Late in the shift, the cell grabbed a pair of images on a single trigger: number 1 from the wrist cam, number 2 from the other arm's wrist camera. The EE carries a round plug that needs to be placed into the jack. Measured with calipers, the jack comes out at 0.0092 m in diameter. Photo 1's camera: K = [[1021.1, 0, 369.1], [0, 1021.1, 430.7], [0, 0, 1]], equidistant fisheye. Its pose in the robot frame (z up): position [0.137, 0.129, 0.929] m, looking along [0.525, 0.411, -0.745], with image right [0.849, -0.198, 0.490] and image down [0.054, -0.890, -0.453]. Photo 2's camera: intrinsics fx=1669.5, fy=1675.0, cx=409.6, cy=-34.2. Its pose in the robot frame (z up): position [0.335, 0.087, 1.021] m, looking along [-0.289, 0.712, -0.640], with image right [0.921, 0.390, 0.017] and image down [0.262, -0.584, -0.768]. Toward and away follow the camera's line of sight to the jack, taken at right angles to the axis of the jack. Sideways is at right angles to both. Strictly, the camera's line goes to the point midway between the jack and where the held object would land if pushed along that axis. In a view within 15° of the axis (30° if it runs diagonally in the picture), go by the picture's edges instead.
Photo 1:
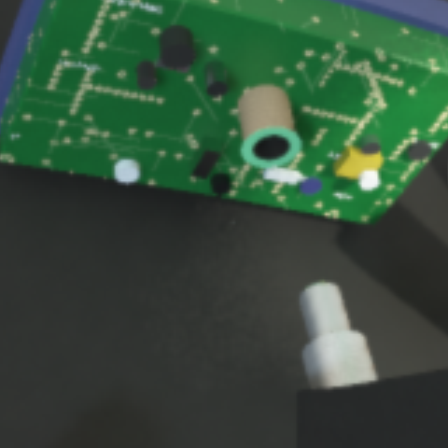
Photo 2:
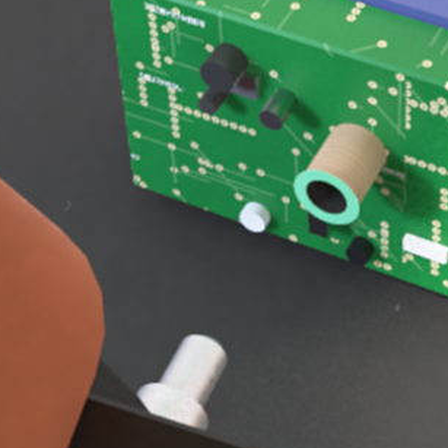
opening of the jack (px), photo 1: (271, 147)
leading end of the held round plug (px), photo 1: (317, 290)
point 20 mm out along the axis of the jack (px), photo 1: (283, 213)
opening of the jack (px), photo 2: (326, 197)
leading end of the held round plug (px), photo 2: (207, 346)
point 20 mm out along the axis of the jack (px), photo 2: (280, 269)
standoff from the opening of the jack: 47 mm
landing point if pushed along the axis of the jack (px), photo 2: (324, 168)
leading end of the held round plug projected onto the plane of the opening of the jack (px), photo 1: (285, 124)

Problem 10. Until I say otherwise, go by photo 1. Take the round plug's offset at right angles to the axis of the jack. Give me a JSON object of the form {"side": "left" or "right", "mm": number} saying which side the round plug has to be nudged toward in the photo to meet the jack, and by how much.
{"side": "left", "mm": 4}

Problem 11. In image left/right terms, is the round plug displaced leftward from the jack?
No

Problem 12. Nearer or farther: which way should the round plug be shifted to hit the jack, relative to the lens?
Farther

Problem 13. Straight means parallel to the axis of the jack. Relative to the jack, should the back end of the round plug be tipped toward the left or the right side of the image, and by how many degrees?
Toward the left side, 4 degrees

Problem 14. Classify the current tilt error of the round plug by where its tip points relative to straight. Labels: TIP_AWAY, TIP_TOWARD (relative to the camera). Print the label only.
TIP_TOWARD

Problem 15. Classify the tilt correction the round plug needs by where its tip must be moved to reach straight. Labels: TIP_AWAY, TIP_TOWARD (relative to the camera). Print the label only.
TIP_AWAY

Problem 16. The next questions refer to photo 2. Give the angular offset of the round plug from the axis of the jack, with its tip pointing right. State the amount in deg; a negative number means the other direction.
-4

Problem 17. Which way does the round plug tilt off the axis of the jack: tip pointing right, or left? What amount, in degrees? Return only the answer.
left, 4 degrees

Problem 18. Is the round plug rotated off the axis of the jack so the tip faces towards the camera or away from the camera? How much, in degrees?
away, 2 degrees

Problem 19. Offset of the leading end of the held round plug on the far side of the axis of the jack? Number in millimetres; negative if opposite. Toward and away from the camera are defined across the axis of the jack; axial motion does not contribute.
-7

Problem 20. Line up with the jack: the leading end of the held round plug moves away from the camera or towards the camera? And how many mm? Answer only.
away, 7 mm

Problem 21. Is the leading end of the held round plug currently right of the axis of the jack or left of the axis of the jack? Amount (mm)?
left, 3 mm

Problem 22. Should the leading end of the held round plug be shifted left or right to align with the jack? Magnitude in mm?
right, 3 mm
